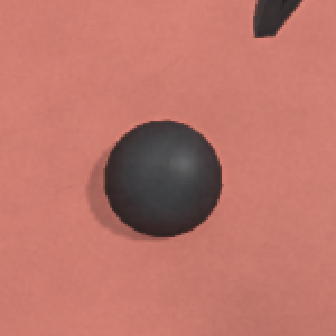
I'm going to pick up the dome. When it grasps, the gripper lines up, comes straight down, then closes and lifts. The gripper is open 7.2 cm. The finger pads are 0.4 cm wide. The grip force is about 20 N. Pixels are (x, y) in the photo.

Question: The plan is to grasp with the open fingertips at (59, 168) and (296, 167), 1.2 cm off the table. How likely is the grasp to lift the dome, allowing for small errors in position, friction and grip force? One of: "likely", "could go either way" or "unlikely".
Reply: could go either way
